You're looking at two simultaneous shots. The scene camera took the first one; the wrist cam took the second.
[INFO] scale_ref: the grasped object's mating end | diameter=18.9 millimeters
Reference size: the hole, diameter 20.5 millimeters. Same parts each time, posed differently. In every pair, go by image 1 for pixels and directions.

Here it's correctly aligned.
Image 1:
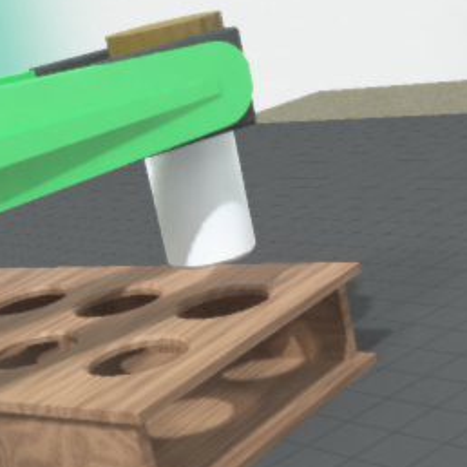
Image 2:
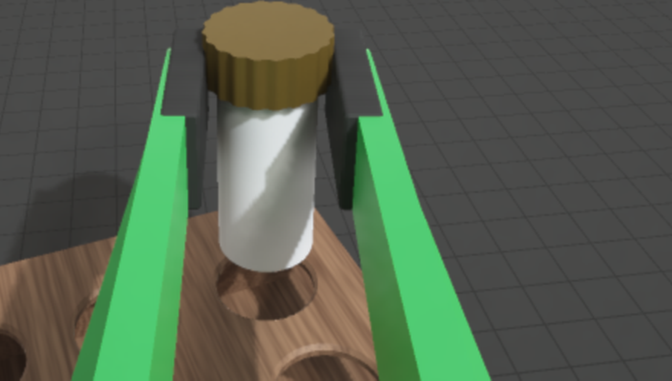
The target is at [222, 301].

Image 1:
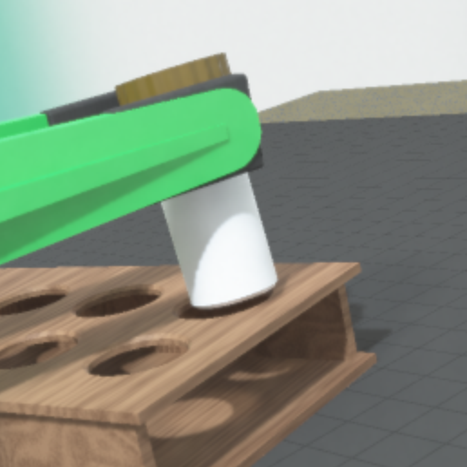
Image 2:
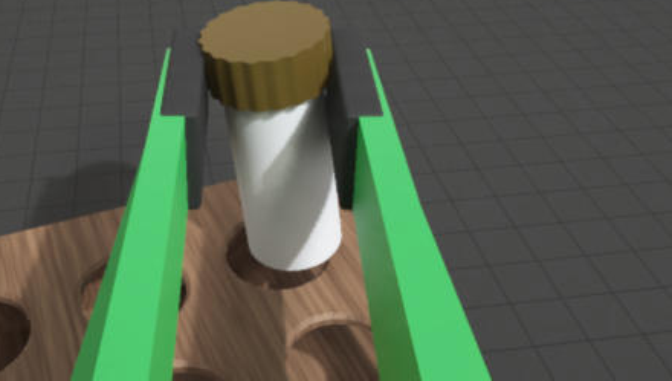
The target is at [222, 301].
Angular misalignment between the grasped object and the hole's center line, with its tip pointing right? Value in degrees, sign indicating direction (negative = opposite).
4
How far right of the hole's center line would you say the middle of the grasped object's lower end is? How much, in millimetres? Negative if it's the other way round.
3.1
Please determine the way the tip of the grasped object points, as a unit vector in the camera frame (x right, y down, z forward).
[0.29, 0.94, 0.18]
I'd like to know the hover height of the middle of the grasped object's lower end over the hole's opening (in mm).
1.3

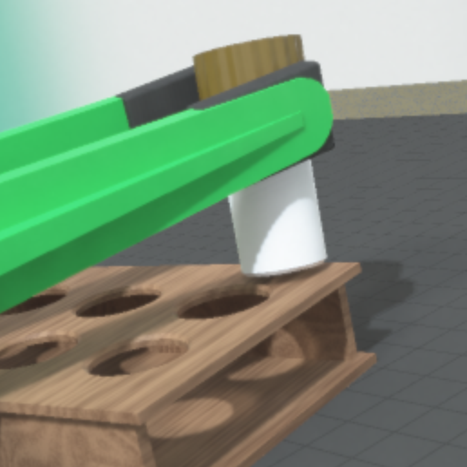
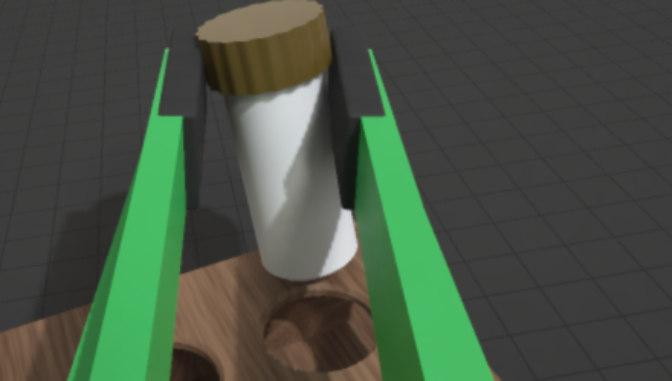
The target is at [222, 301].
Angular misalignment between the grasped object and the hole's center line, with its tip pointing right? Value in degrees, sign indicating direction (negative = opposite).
-2
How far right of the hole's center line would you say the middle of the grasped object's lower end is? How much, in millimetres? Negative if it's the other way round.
14.7
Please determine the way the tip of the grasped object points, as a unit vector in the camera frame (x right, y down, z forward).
[0.19, 0.97, 0.15]
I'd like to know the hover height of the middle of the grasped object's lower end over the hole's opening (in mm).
1.5

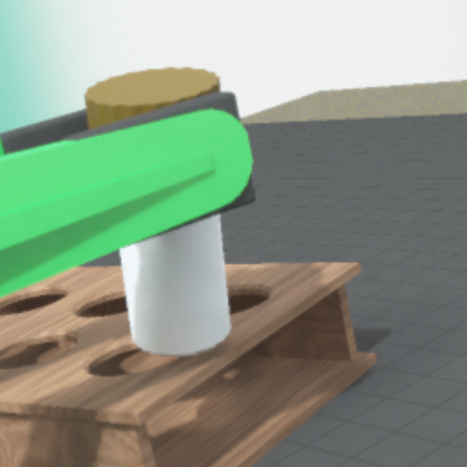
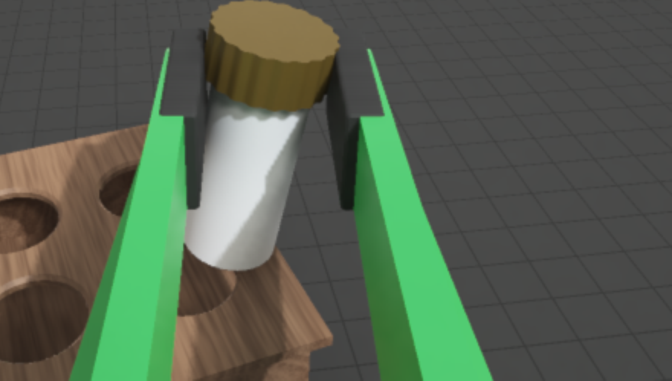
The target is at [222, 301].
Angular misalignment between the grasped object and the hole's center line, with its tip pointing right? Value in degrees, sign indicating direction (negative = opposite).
-6
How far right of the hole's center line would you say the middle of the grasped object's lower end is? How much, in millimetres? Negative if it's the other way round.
-9.5
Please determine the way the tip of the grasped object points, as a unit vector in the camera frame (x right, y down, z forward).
[0.12, 0.88, 0.45]
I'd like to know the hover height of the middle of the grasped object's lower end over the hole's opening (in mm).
3.1

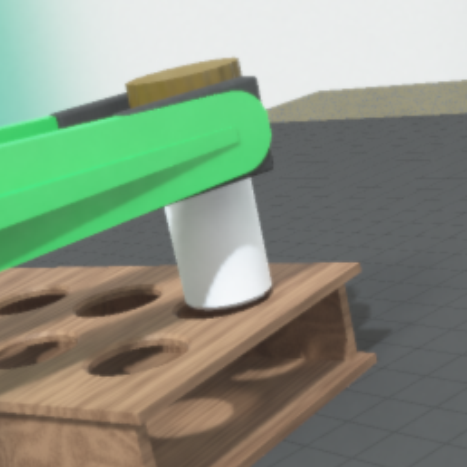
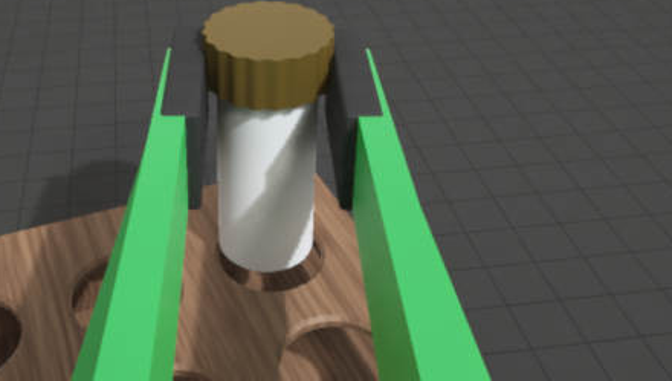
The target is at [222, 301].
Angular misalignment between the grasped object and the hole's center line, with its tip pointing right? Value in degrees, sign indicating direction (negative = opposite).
0
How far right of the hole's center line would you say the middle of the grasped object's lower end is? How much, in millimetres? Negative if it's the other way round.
1.7
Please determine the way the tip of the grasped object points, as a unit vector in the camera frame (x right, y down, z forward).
[0.22, 0.93, 0.30]
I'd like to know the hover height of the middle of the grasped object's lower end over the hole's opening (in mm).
0.2
